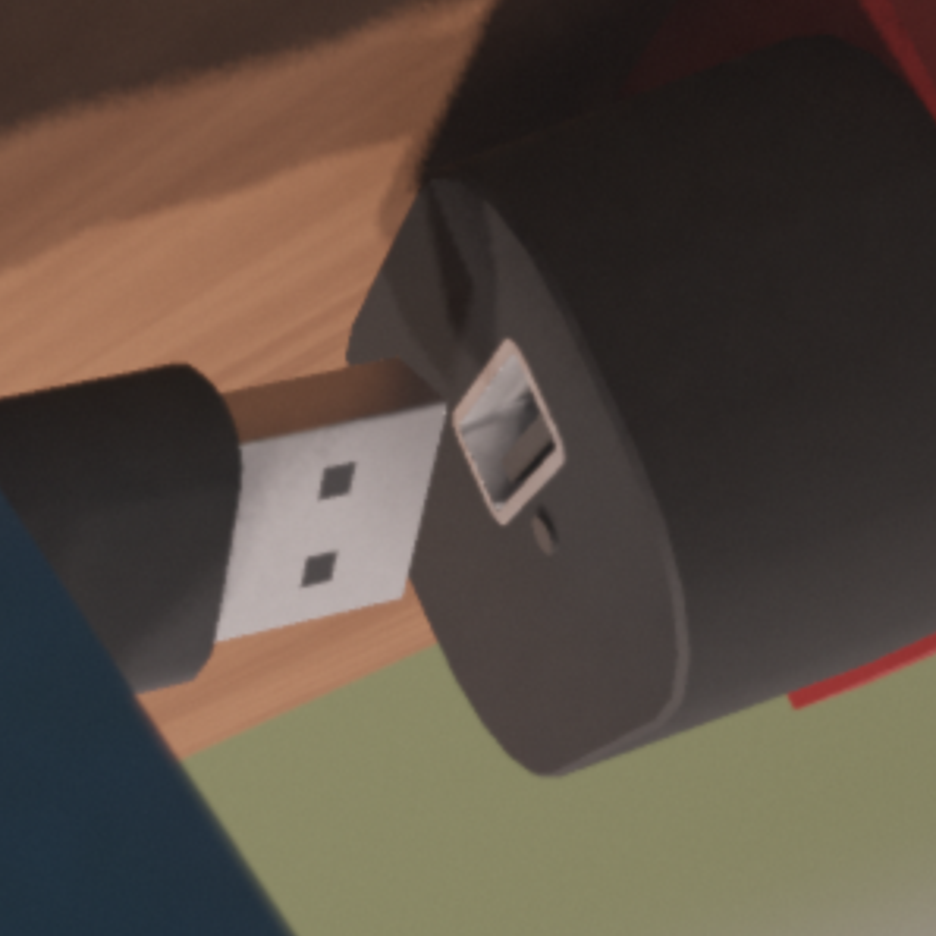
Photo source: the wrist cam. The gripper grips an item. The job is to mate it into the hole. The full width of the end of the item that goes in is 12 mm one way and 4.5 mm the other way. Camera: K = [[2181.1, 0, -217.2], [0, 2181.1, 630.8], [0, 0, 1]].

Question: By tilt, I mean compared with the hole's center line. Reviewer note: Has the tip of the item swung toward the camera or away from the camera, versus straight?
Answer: The tip has swung 17° away from the camera.
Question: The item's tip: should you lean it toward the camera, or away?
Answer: toward
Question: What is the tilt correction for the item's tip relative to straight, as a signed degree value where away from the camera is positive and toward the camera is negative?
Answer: -17°
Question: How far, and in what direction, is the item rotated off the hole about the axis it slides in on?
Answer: 36 degrees counterclockwise
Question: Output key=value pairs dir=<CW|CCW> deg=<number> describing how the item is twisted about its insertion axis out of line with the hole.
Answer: dir=CCW deg=36
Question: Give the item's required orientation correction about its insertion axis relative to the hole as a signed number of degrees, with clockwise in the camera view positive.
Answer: 36°
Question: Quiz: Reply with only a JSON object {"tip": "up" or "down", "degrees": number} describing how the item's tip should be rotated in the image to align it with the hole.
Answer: {"tip": "up", "degrees": 7}
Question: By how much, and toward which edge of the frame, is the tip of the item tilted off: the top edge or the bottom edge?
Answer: 7° toward the bottom edge
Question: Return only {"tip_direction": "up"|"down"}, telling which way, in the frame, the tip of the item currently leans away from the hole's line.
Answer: {"tip_direction": "down"}
